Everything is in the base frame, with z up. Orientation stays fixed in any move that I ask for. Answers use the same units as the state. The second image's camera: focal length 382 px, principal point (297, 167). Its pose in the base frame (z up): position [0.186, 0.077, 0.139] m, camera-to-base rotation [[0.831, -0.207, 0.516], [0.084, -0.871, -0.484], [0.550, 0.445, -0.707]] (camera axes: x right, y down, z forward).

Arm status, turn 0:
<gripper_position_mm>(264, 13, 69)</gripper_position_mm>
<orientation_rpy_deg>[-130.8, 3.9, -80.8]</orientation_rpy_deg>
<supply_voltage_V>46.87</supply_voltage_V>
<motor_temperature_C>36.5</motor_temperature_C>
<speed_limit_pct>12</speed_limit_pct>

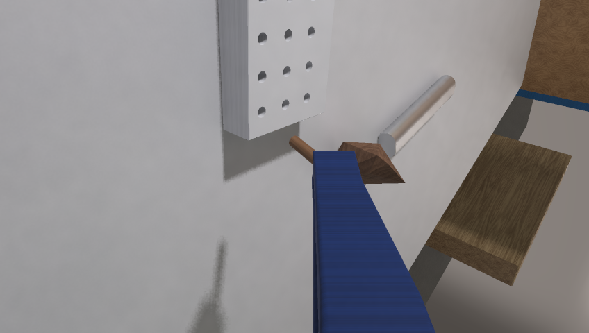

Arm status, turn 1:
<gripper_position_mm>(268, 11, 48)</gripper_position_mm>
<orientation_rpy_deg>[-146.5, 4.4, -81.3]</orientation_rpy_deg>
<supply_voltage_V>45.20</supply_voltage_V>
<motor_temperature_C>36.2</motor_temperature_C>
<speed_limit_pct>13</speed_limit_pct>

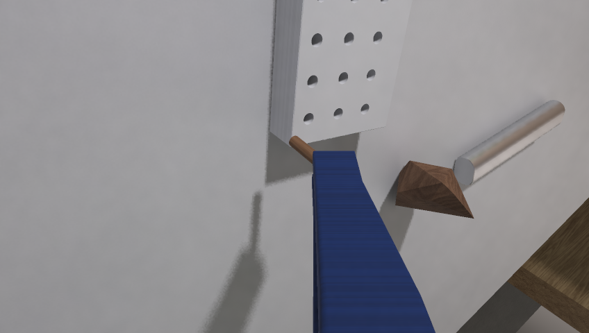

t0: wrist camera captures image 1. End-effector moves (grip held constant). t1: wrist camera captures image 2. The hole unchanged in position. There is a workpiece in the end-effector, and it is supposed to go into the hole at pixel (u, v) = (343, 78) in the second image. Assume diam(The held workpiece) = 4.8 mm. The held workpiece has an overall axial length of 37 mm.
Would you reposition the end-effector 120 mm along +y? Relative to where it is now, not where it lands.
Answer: (0, 120, 0)

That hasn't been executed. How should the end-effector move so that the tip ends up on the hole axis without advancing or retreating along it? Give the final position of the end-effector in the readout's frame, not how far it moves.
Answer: (295, 32, 48)

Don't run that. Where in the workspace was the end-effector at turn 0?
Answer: (264, 13, 69)
